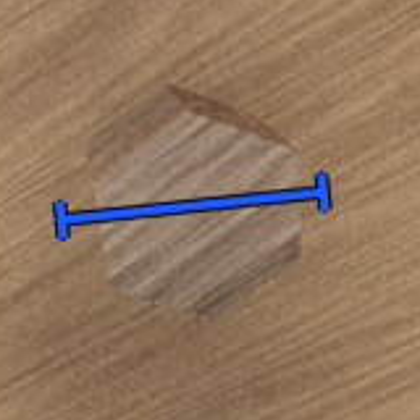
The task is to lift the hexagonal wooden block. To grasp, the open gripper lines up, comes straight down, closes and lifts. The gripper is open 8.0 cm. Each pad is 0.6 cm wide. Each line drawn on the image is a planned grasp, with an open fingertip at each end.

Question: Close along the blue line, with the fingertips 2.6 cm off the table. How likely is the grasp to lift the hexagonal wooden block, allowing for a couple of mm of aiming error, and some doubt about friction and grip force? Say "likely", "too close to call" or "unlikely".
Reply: likely
